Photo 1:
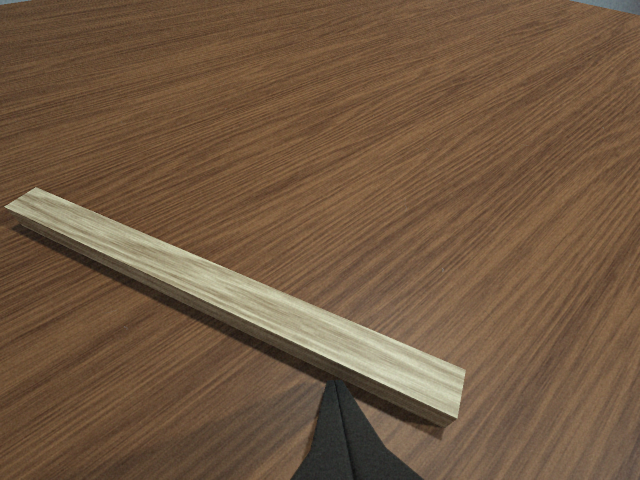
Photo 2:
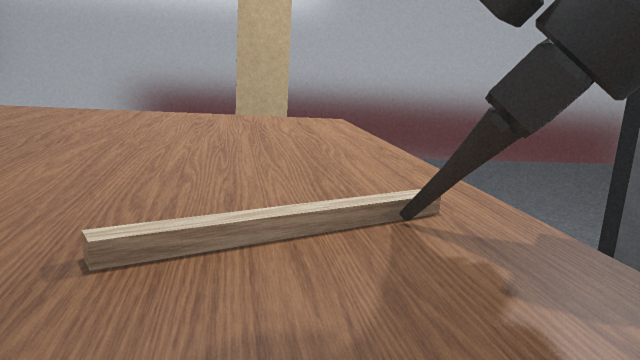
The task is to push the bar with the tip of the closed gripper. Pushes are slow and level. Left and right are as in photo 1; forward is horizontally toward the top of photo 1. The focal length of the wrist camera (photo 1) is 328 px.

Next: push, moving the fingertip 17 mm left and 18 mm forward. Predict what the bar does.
It slides along with almost no turn.

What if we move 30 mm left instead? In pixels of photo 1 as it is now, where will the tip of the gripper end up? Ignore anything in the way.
[266, 389]

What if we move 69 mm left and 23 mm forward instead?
[192, 339]
